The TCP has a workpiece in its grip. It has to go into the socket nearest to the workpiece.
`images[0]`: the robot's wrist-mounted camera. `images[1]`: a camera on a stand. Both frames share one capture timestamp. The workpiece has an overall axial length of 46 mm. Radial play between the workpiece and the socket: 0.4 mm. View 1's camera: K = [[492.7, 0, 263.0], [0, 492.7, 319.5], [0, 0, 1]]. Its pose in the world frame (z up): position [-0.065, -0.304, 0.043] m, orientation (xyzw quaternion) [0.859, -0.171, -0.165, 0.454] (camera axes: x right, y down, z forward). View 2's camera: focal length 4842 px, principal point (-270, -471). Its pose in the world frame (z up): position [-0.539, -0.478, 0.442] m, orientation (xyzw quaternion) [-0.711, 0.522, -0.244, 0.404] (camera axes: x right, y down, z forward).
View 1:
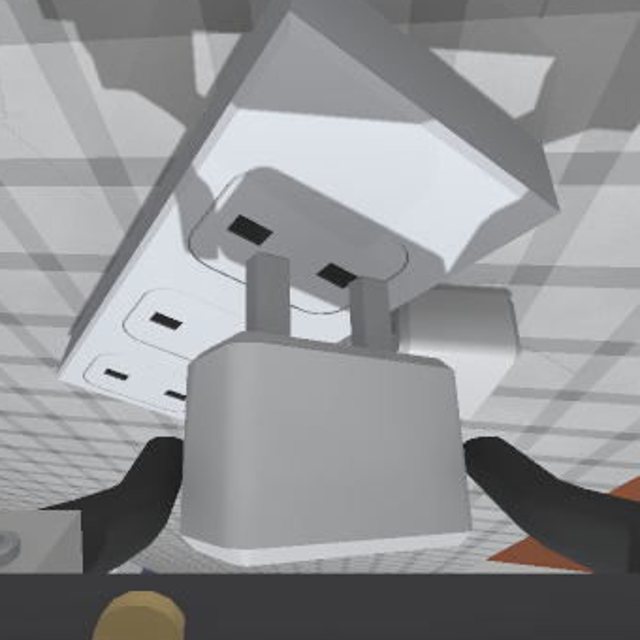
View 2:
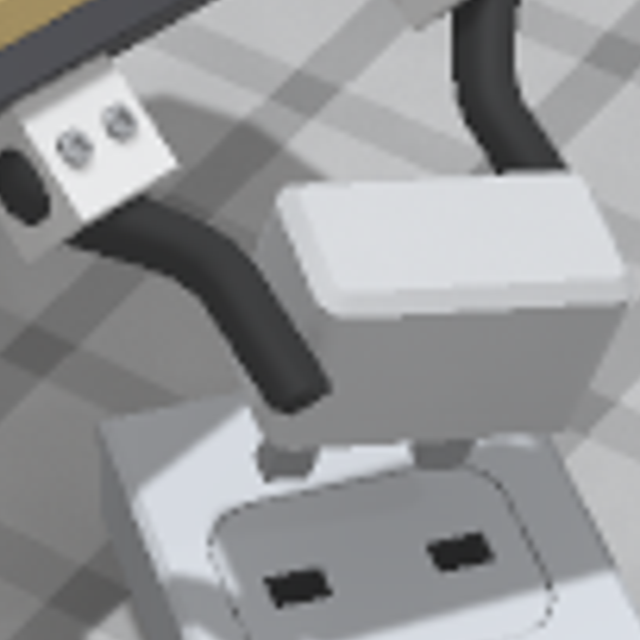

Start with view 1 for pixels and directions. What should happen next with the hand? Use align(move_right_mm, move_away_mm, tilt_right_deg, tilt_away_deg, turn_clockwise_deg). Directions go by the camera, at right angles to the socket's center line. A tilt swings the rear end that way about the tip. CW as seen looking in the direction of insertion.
align(-5.1, 7.9, -7, -16, 2)
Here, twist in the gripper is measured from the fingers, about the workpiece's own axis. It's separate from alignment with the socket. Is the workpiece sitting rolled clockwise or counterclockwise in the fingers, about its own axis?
clockwise
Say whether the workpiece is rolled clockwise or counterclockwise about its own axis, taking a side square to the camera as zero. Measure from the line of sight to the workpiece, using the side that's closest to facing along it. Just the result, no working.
clockwise
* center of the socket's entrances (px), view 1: (295, 254)
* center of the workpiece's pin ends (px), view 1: (320, 269)
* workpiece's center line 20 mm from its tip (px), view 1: (324, 378)
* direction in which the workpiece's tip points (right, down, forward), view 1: [0.00, -0.96, 0.29]
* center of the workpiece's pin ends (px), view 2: (357, 465)
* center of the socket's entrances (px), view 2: (379, 569)
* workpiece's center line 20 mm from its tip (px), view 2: (401, 366)
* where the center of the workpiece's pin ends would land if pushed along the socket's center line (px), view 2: (357, 518)
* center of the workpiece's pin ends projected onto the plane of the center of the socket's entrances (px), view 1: (323, 230)
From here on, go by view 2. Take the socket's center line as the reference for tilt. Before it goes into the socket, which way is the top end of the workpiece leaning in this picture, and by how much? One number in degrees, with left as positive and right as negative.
-16°
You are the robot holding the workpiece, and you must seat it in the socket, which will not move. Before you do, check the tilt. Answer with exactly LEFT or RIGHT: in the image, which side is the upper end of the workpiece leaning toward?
RIGHT
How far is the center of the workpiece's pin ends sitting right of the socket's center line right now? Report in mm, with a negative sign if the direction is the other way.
-2.8
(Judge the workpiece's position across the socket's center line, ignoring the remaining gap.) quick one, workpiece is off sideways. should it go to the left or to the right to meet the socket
to the right
